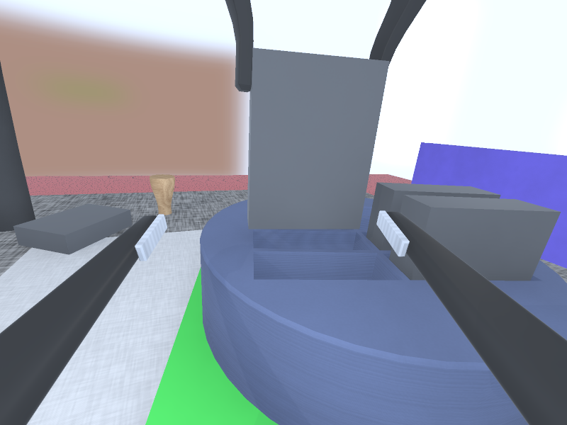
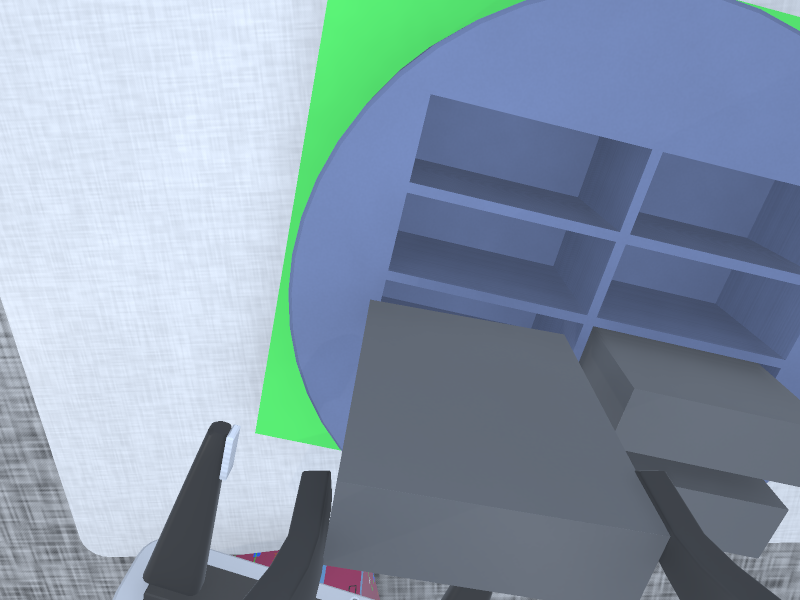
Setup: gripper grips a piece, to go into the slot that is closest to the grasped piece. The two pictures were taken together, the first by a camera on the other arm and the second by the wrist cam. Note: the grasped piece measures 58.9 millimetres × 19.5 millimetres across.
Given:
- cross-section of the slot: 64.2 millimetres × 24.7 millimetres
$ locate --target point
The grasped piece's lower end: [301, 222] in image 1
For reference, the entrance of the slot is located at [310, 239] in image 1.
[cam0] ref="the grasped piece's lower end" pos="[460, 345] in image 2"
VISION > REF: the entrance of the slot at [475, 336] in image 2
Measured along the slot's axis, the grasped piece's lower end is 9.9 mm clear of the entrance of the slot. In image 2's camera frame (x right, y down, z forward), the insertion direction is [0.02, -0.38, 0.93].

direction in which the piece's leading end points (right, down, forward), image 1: [-0.05, 0.94, 0.33]
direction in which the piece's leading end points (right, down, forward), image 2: [0.03, -0.39, 0.92]
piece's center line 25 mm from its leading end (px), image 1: [305, 177]

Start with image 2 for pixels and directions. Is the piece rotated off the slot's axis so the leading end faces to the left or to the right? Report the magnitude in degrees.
1 degree right

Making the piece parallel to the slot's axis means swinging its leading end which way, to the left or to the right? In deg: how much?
1 degree left
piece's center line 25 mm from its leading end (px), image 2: [467, 389]
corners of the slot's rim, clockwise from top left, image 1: [252, 229], [356, 231], [374, 250], [253, 248]

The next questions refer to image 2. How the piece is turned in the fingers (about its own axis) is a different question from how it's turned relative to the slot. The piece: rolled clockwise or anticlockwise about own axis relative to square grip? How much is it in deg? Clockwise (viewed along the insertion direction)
10 degrees clockwise

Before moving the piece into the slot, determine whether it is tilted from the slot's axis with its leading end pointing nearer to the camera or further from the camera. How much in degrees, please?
0 degrees

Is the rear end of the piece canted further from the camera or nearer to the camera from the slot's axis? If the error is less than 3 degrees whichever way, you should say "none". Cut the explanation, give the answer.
none

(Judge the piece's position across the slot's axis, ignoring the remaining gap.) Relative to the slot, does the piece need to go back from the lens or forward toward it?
Back from the lens, 3 mm.

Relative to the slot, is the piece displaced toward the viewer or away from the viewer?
Toward the viewer
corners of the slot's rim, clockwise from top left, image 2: [385, 279], [583, 324], [558, 389], [369, 348]
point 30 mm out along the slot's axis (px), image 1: [316, 187]

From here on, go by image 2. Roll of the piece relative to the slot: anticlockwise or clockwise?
anticlockwise
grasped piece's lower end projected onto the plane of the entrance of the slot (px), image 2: [458, 331]
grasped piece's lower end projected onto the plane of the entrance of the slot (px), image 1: [299, 238]

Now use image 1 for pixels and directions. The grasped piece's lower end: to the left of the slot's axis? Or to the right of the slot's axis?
left

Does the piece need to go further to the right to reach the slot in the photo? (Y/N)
Y
